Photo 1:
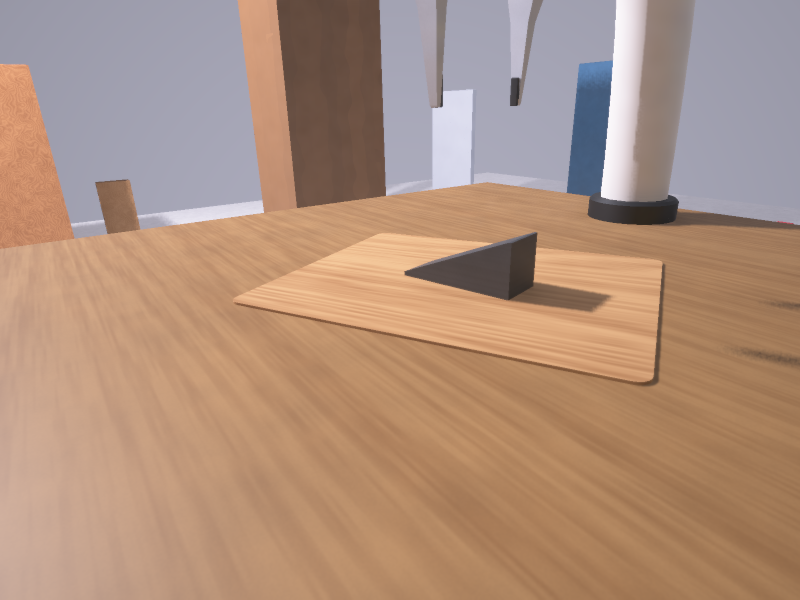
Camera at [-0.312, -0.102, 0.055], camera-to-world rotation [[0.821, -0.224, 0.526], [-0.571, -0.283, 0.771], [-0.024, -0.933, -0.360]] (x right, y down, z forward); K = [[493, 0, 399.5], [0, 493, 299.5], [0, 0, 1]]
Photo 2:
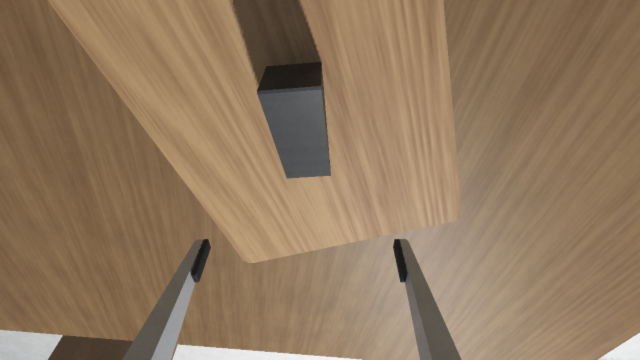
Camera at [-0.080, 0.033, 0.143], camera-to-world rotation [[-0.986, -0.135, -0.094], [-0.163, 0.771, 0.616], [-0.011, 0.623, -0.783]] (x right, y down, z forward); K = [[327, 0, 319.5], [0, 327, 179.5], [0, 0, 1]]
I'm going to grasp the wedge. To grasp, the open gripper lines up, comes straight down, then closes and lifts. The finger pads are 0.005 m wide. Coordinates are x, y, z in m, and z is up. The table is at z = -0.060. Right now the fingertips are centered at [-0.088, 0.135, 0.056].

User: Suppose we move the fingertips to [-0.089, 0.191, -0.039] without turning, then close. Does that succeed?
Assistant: No

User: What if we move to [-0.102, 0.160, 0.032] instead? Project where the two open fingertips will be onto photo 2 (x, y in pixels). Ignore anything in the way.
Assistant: [252, 242] and [397, 241]

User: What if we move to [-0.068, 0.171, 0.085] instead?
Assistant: [142, 352] and [328, 353]

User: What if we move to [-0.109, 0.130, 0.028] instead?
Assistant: [271, 195] and [430, 194]

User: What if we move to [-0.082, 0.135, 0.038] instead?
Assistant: [207, 209] and [373, 209]

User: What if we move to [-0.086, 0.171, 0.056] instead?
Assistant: [210, 292] and [366, 292]

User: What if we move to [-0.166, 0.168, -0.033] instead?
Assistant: [360, 188] and [466, 188]

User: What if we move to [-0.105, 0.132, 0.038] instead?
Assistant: [259, 211] and [425, 210]
